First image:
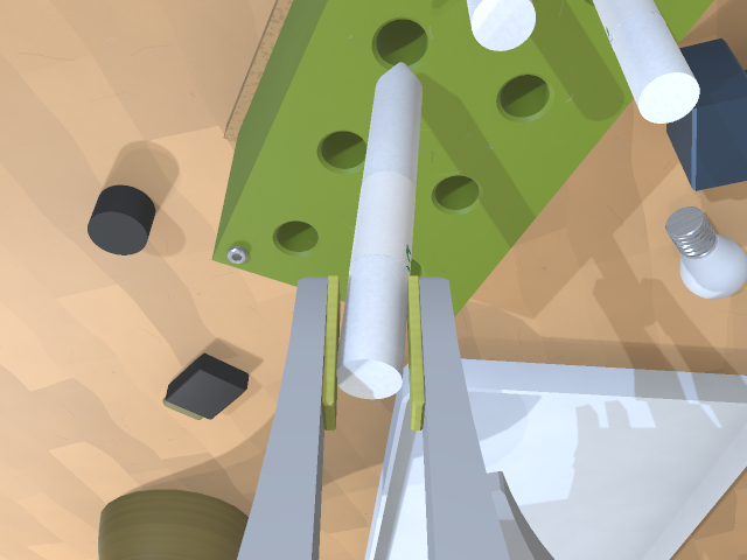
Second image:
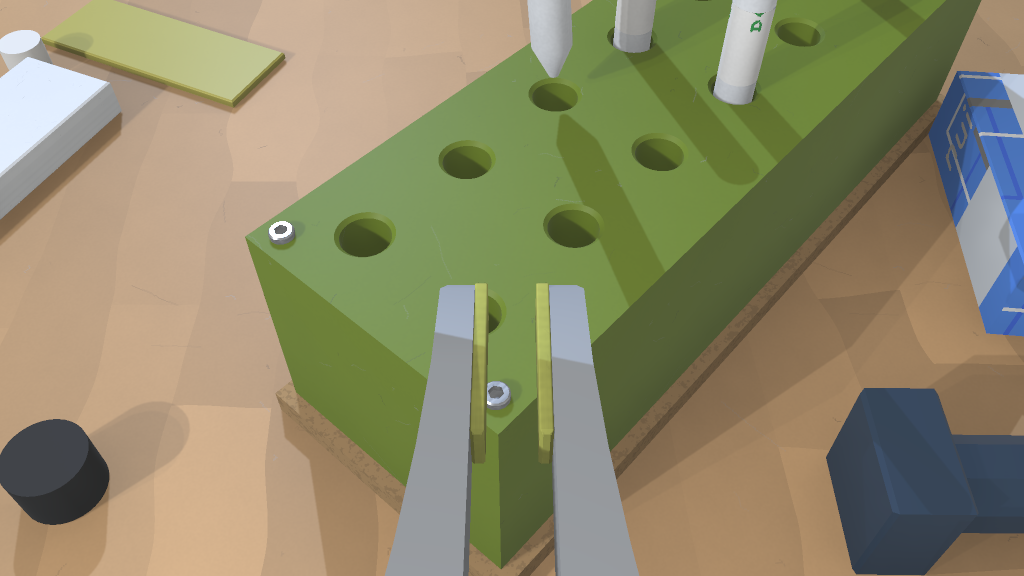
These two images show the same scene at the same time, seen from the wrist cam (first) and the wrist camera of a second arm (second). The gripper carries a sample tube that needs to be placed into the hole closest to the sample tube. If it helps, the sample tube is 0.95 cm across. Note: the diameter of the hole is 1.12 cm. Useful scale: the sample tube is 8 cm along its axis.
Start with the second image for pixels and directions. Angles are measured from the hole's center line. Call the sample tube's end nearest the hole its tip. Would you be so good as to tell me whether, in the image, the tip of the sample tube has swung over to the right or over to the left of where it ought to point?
It has swung 5° over to the right.
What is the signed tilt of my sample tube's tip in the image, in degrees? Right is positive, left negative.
5°
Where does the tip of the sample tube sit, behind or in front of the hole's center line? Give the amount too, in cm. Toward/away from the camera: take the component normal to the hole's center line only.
0.1 cm in front
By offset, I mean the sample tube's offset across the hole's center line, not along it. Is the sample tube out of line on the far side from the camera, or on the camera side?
On the camera side, 1 mm.
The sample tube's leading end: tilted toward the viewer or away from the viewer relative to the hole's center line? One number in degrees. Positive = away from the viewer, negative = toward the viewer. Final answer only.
0
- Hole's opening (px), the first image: [402, 45]
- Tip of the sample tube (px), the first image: [401, 67]
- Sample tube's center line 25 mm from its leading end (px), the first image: [393, 140]
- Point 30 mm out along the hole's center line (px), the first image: [406, 126]
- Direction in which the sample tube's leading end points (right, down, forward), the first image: [0.08, -0.73, 0.68]
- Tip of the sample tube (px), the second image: [553, 74]
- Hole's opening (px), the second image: [555, 94]
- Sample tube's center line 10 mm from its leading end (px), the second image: [551, 38]
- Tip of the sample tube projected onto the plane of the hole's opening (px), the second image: [552, 97]
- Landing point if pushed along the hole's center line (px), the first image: [400, 51]
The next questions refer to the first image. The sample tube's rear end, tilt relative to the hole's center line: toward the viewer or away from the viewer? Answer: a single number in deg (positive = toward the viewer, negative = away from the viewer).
-1
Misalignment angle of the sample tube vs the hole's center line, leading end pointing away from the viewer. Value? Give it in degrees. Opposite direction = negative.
-1
